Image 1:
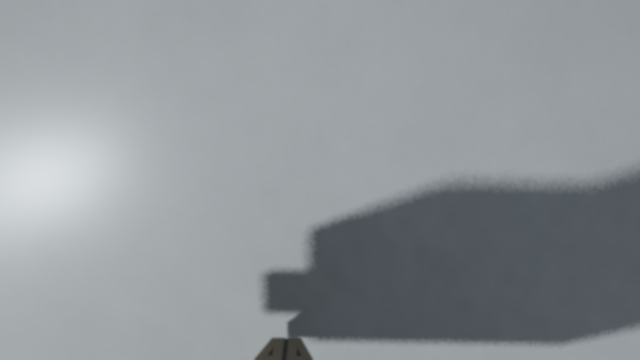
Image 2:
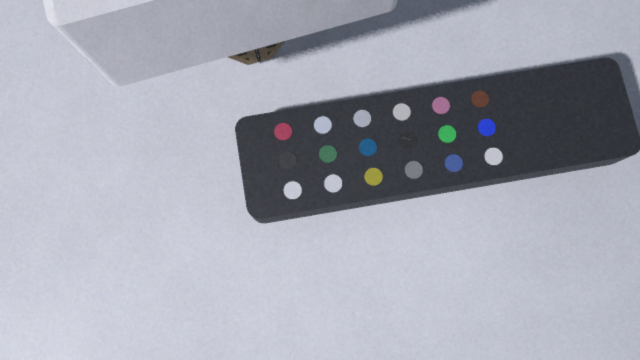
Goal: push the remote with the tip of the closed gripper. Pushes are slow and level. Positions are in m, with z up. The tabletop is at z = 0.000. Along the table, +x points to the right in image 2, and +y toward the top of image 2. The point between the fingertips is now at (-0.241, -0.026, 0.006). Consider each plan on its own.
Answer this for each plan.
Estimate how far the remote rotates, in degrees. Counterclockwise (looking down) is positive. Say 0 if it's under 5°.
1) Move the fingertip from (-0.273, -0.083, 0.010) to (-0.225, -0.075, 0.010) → 0
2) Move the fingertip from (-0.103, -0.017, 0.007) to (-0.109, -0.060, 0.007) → -17
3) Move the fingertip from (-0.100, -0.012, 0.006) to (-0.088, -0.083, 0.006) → -30
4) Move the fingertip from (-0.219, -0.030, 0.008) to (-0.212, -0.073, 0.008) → 15
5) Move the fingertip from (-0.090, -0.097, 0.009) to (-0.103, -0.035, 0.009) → 24
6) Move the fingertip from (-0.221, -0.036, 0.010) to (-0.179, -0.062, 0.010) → 7
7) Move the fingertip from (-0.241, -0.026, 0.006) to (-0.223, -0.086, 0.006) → 21
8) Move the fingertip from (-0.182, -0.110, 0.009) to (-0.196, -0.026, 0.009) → -45
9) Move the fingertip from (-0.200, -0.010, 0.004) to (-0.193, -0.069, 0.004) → 16
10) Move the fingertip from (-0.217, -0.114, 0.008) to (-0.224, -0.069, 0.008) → -19
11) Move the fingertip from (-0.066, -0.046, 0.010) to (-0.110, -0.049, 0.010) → 0
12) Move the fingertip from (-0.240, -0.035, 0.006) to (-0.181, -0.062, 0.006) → 8
